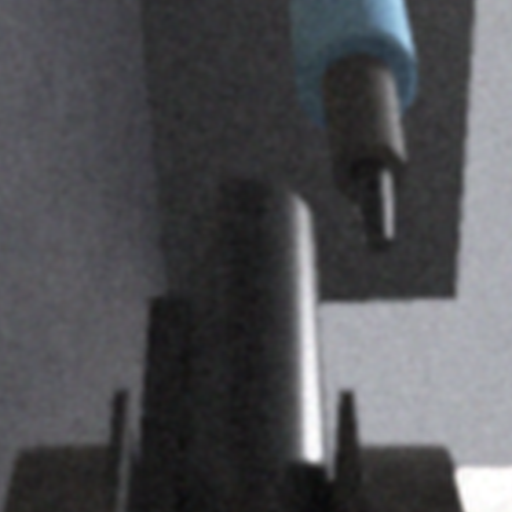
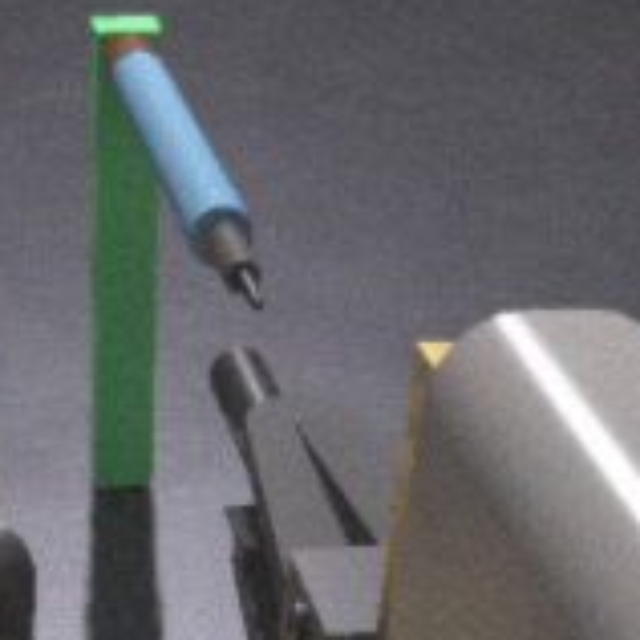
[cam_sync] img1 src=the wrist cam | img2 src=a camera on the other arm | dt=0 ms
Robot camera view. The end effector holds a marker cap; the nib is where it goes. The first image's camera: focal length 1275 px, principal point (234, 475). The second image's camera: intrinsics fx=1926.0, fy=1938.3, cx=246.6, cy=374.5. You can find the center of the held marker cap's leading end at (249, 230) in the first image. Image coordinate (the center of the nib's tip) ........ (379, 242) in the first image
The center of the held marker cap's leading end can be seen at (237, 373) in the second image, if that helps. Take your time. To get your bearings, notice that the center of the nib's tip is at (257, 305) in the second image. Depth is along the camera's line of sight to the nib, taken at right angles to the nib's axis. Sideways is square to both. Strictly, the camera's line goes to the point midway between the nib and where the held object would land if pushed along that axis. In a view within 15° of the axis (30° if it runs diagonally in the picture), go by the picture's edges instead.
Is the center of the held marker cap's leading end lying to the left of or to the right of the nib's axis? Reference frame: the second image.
left
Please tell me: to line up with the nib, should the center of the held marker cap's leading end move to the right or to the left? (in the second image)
right
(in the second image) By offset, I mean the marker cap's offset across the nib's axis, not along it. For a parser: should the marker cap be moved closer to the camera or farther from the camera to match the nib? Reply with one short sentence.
It should be moved closer to the camera.
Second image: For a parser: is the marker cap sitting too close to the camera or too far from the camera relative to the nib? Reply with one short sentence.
It is too far from the camera.
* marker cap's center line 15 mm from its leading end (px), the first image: (251, 359)
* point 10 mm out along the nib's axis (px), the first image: (390, 321)
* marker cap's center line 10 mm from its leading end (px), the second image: (251, 404)
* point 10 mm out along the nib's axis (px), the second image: (273, 334)
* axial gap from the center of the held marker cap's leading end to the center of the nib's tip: 2.9 mm
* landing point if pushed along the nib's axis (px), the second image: (232, 364)
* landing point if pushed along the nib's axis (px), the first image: (249, 209)
